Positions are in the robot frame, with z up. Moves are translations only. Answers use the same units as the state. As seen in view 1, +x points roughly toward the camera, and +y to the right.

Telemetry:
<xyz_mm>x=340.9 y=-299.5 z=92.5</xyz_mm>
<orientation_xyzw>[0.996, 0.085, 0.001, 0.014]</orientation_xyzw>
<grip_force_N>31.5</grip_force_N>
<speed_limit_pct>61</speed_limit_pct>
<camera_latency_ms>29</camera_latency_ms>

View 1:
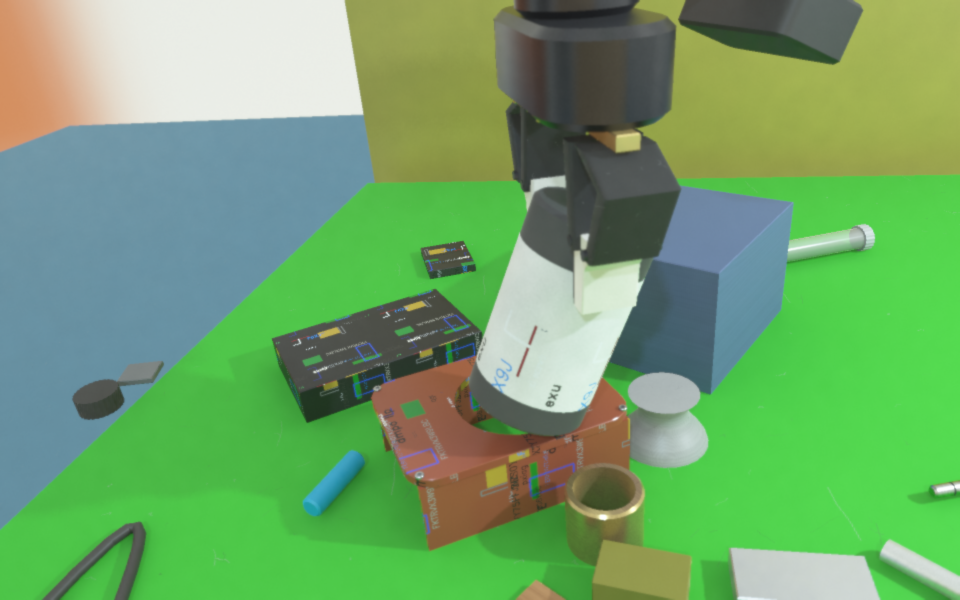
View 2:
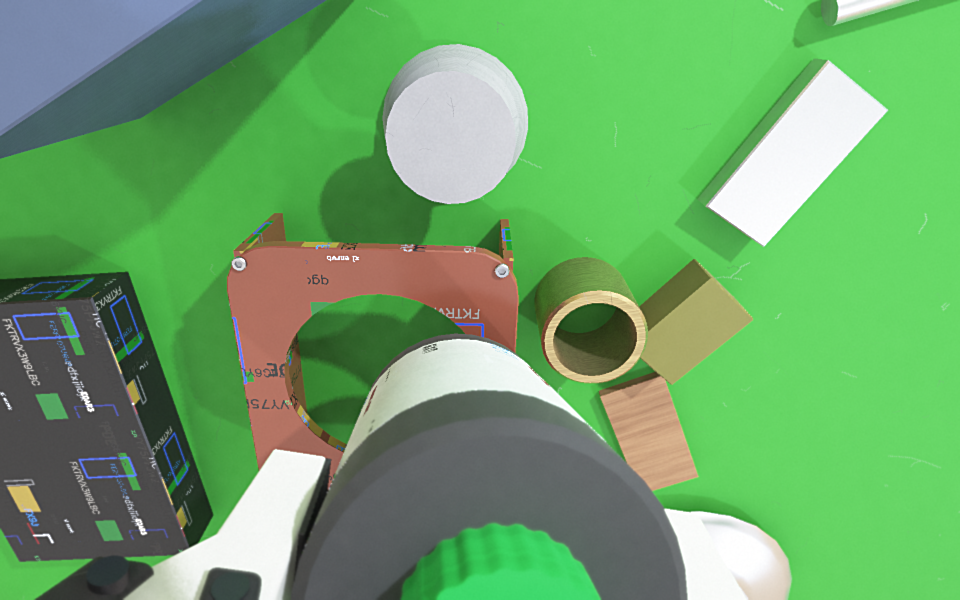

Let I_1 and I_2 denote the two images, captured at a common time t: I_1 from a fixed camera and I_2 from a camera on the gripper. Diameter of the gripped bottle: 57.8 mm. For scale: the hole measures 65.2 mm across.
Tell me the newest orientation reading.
[0.996, 0.085, 0.001, 0.014]
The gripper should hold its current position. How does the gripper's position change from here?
x=0.0 y=0.0 z=0.0
